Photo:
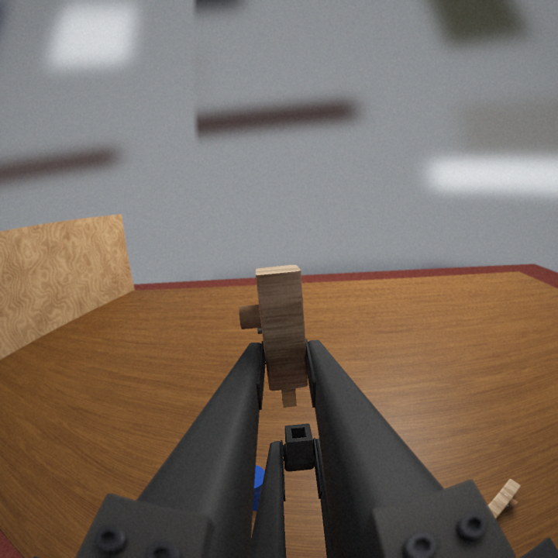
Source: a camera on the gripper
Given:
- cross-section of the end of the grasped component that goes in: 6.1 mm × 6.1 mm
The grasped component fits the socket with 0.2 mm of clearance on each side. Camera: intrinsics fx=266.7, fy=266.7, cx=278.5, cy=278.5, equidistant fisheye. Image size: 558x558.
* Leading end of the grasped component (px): [289, 403]
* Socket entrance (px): [298, 432]
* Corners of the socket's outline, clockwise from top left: [291, 428], [304, 427], [306, 436], [292, 438]
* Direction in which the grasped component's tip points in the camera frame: [0.09, 0.98, 0.20]
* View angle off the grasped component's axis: 52°
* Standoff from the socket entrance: 14.6 mm
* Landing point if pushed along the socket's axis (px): [289, 424]
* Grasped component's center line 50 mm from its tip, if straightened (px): [285, 302]
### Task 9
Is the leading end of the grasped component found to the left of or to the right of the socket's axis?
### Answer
Left
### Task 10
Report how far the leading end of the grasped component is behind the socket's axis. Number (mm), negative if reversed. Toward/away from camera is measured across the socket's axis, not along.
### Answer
+5.9
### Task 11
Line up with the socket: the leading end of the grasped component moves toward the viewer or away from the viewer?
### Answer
Toward
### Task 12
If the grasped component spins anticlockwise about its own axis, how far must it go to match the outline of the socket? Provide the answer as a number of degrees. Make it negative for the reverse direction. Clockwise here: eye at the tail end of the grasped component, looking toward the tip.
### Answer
-1
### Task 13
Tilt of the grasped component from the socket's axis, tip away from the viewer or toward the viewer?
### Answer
Toward
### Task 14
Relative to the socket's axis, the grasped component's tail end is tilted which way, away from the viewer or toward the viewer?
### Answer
Away
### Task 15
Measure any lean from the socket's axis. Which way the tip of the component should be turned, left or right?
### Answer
It should be turned to the left.
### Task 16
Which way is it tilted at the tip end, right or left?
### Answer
right
